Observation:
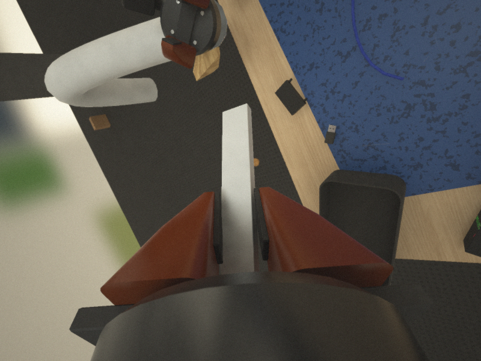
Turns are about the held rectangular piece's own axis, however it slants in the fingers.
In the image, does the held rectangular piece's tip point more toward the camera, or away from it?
Away
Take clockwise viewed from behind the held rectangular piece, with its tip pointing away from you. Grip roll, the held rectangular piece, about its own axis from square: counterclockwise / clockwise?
Counterclockwise
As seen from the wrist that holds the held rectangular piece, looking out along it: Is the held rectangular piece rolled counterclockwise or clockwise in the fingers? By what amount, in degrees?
Counterclockwise, 25°
